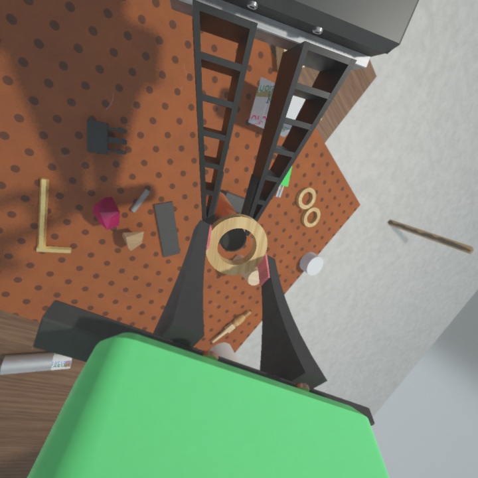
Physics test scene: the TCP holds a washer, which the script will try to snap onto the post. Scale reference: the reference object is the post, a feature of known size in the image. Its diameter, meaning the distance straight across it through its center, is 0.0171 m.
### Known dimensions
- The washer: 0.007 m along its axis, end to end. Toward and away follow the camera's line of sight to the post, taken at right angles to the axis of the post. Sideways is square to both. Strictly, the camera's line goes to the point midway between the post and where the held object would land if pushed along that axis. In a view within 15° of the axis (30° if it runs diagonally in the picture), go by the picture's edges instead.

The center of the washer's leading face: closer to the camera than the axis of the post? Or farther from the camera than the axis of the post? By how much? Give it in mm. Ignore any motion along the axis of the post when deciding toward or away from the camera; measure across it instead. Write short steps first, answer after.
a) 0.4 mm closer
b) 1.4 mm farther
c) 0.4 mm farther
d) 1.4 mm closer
Leading end at (234, 242), post at (233, 240)
Gap along the axis ≈ 7.2 mm
Pushed straight on, it lands at (232, 238)
Its miss has a component of 2.0 px closer to the camera
Scale that way ≈ 1.47 px/mm
Offset = 2.0 / 1.47 = 1.4 mm
=> d
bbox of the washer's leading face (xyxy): [204, 213, 263, 269]
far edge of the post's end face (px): (237, 249)
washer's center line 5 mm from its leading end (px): (236, 246)
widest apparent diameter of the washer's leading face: 60 px
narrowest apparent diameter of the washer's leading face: 54 px
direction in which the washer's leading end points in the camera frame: [-0.21, -0.35, 0.91]
